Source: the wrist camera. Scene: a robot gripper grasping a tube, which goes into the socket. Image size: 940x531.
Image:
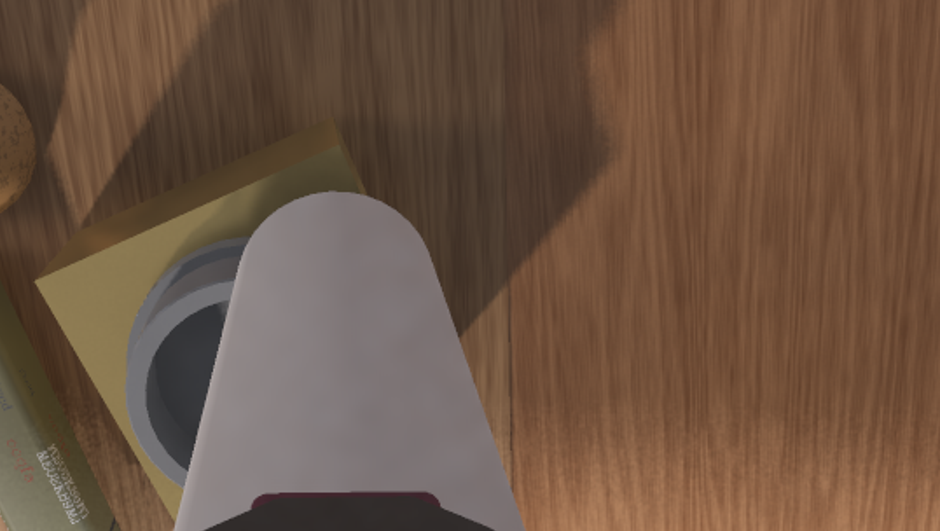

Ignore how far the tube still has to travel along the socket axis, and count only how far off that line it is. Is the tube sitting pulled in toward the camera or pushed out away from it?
Pulled in toward the camera, 20.8 mm.
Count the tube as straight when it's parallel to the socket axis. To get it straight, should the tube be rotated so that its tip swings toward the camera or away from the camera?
Away from the camera
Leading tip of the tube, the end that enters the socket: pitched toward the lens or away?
Toward the lens
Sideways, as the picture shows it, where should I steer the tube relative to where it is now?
Further left
